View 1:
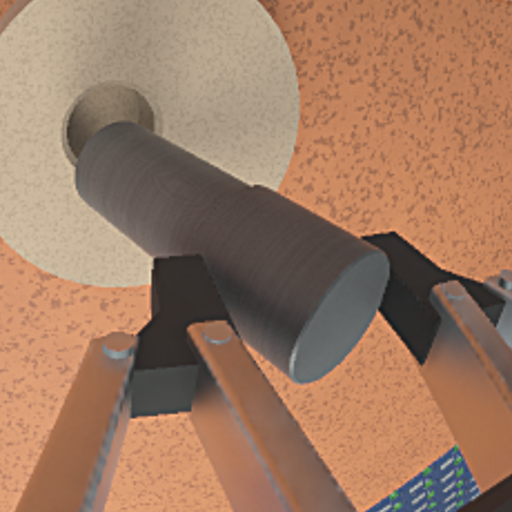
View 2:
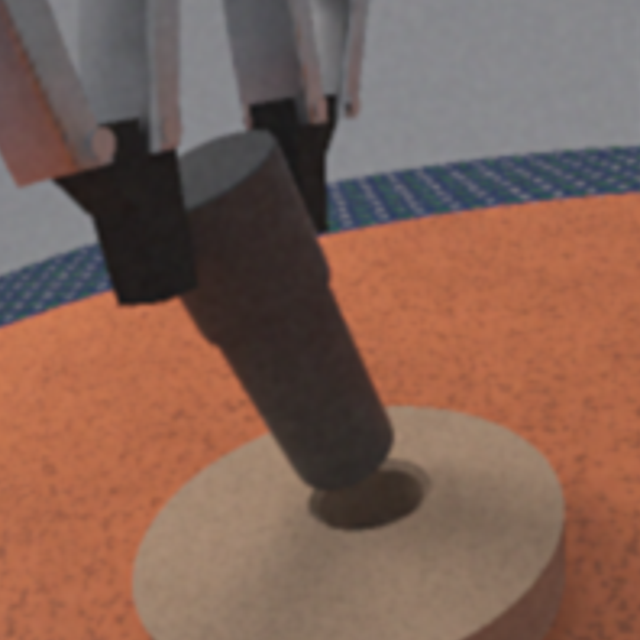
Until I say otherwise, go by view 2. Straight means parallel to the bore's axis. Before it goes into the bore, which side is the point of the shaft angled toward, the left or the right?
It's angled toward the right.

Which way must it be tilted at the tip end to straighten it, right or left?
left

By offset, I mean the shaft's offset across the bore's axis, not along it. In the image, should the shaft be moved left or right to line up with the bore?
Right

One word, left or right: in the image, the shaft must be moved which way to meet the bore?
right

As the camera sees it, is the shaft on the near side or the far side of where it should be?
the far side

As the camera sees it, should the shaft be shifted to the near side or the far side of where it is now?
the near side

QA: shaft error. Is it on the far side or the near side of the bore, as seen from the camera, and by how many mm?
Far side, 4.9 mm

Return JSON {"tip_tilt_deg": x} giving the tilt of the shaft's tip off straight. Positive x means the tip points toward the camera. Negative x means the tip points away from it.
{"tip_tilt_deg": -15}

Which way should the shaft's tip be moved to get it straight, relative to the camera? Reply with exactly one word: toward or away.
toward
